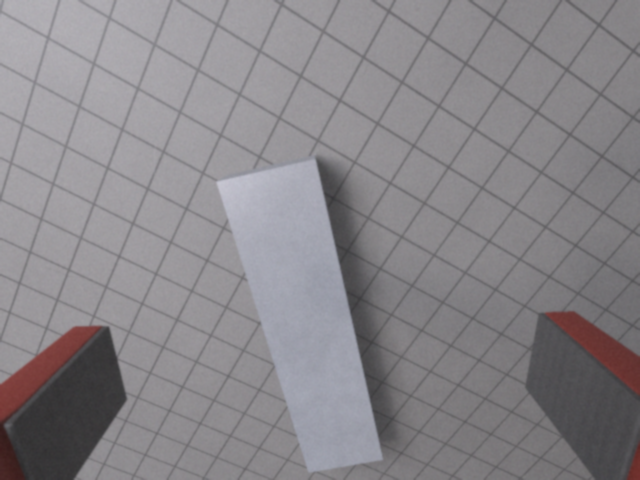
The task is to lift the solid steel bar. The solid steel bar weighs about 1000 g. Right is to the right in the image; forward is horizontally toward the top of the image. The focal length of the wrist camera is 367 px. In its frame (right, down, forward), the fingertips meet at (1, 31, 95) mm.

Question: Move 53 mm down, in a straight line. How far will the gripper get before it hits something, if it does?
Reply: All the way
